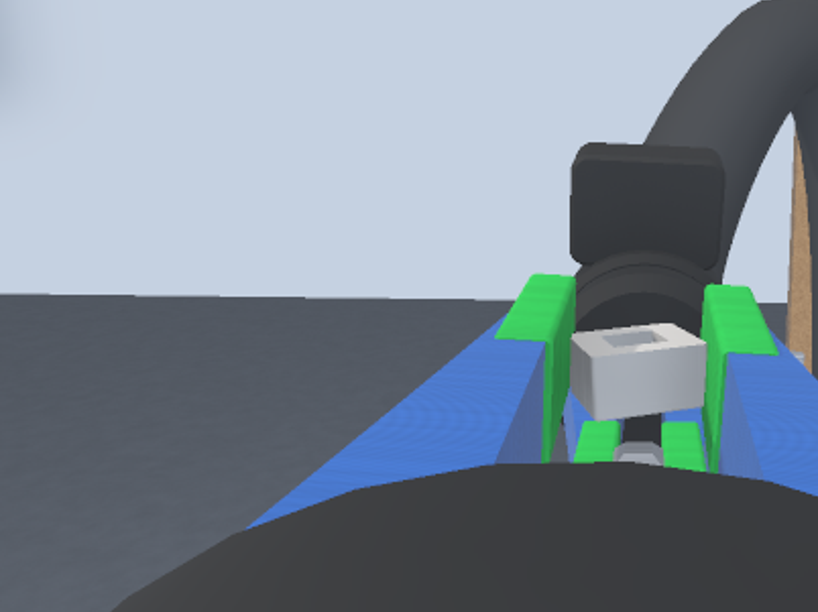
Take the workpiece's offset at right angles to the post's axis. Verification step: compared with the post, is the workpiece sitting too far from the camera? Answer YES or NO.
NO

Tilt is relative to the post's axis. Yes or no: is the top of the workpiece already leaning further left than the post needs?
yes

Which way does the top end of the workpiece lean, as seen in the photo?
Left

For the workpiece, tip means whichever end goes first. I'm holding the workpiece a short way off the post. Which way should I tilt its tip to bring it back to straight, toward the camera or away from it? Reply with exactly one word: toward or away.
away

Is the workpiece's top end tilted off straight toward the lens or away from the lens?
Away from the lens, 3 degrees.
